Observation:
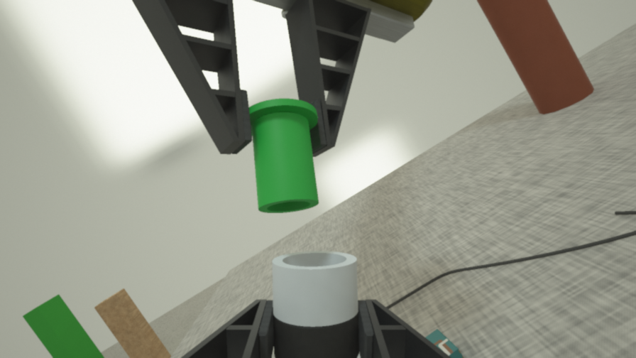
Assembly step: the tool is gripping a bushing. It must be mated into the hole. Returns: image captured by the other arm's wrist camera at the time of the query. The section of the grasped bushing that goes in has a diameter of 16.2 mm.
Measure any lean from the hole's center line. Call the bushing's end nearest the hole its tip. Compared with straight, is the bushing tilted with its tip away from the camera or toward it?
It's tilted with its tip toward the camera.
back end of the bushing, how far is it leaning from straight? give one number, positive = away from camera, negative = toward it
+14.9°
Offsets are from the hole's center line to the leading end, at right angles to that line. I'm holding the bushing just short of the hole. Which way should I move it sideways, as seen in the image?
Right.
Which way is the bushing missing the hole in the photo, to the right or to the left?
It's missing it to the left.
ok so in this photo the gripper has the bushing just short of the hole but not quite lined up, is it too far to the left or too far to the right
too far to the left
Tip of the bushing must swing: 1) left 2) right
1
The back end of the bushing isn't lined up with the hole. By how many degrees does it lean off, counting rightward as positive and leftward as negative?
-5.3°
